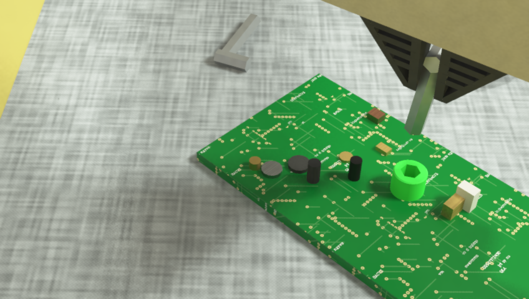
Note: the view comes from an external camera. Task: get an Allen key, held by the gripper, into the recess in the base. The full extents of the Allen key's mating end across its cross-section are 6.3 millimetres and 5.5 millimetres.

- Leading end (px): (413, 129)
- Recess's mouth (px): (410, 171)
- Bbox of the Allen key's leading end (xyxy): [404, 122, 423, 135]
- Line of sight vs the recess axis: 46 deg
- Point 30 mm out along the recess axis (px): (425, 101)
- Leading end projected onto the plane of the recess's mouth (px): (404, 174)
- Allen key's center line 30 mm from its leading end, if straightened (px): (429, 51)

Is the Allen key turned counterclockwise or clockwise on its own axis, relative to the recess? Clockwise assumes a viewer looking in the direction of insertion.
Counterclockwise

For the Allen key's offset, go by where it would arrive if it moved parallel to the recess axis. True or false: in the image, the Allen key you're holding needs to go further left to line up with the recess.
False

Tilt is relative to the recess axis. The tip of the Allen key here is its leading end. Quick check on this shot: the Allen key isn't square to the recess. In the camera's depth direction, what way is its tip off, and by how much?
Away from the camera, 7°

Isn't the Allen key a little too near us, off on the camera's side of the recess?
Yes
